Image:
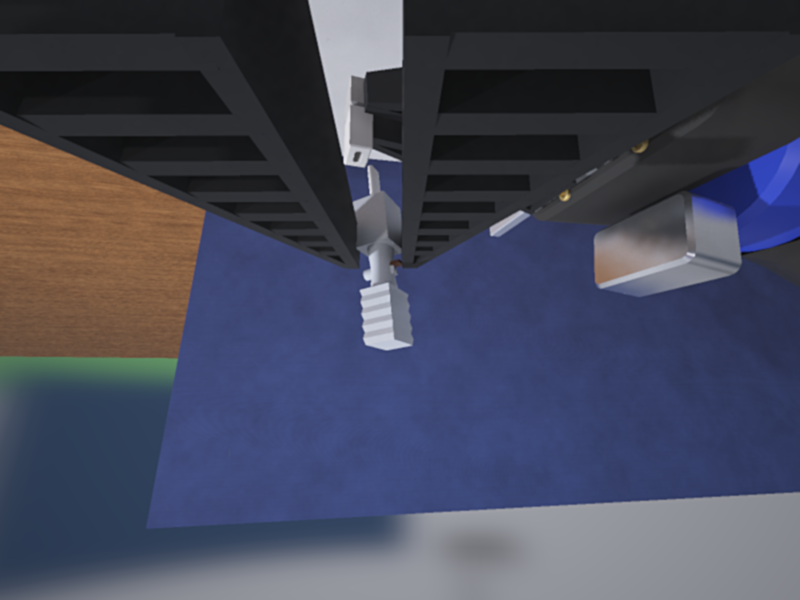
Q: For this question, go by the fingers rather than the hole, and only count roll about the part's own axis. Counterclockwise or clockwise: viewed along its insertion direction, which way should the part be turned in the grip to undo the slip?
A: It should be turned clockwise in the grip.
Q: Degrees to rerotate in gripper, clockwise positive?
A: +25.1°
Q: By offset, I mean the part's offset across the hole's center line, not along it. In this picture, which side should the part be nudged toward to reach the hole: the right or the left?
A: It should be nudged toward the left.
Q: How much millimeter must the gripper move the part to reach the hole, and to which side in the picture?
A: 4.6 mm to the left
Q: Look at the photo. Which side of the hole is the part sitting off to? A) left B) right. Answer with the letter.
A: B
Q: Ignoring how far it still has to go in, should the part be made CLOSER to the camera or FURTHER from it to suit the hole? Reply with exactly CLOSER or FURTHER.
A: CLOSER
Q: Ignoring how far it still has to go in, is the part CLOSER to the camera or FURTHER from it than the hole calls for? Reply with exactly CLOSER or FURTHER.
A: FURTHER
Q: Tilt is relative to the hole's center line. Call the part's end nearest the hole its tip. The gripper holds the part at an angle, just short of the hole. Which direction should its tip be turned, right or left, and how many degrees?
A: Right, 5.1 degrees
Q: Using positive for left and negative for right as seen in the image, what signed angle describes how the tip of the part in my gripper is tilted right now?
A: 5.1°
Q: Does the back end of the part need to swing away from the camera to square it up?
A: Yes
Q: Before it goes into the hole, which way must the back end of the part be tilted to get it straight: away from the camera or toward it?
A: The back end must be tilted 5.9° away from the camera.
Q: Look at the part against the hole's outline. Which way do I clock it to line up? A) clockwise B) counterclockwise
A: A
